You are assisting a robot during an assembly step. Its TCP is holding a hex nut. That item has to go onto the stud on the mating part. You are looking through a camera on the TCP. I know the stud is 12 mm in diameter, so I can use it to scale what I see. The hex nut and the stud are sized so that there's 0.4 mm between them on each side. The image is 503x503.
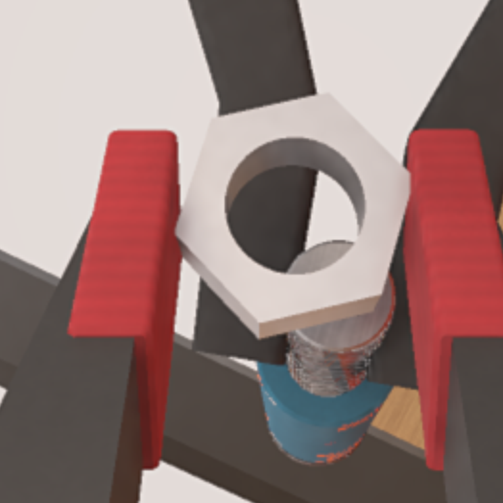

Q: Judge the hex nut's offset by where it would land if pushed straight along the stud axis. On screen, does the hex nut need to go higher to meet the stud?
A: No
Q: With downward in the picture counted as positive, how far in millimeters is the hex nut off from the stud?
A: -5 mm
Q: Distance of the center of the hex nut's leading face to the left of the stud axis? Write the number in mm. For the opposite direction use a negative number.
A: 5
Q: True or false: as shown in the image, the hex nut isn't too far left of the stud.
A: False
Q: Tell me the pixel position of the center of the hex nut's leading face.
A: [292, 228]
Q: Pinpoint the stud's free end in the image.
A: [338, 294]
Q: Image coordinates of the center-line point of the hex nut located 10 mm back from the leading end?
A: [295, 205]
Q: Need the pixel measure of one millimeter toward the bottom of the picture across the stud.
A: 9.7
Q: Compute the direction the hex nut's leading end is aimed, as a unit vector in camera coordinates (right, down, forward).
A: [-0.03, 0.27, 0.96]
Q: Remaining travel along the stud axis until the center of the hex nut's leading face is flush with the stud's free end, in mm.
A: Hard to tell from nearly end-on: about 0 to 16 mm. A look from the side would help.
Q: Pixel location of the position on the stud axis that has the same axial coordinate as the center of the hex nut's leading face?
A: [342, 277]
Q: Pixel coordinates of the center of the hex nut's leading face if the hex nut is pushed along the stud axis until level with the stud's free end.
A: [292, 249]
